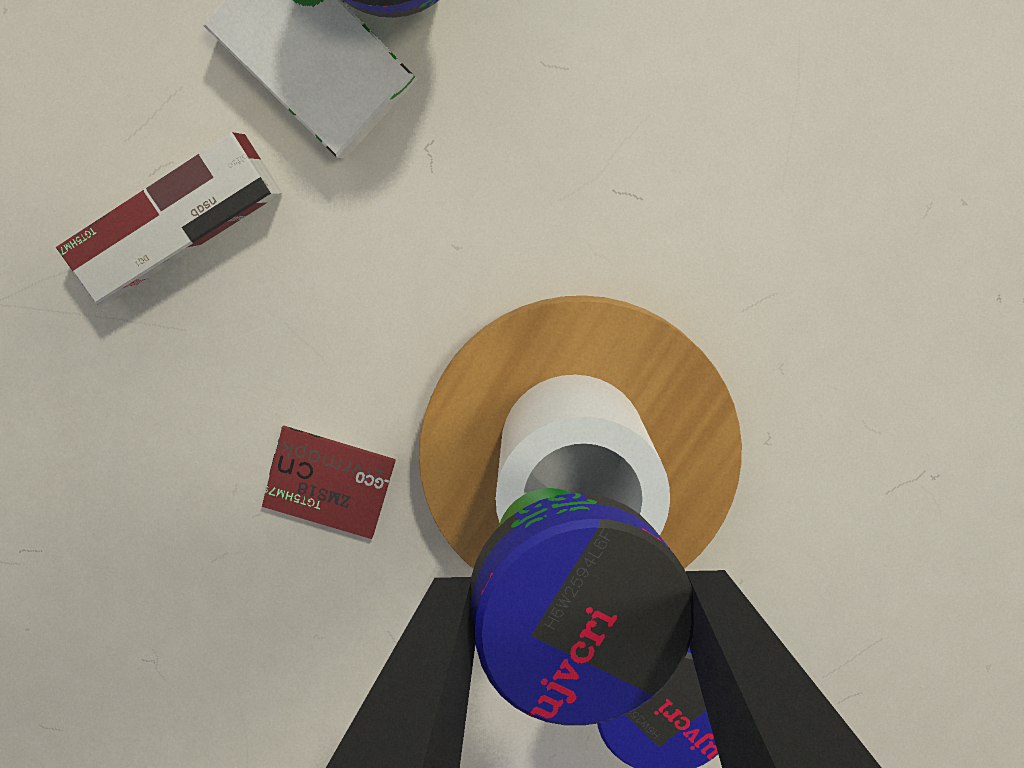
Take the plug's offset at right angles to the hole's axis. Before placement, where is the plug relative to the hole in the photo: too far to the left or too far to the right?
It's too far to the left.
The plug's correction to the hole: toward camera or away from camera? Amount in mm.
Toward camera, 1 mm.
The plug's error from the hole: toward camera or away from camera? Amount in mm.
Away from camera, 1 mm.
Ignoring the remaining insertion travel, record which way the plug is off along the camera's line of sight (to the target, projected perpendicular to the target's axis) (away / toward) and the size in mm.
Away, 1 mm
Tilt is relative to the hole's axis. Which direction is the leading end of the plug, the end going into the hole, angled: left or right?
left
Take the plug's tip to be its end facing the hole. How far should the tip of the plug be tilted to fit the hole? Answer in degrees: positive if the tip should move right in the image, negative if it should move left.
+8.8°
